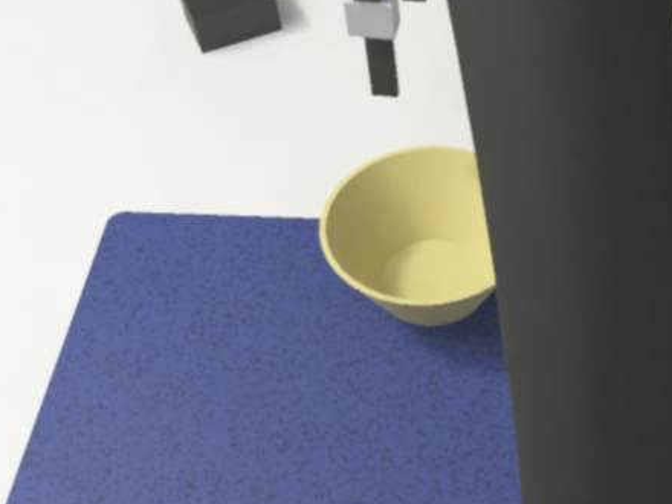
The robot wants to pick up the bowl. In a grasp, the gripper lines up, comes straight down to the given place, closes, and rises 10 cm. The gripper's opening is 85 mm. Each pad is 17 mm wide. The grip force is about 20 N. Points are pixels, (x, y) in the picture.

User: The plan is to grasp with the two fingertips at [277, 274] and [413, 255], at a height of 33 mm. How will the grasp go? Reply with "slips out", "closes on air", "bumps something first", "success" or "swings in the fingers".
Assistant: swings in the fingers
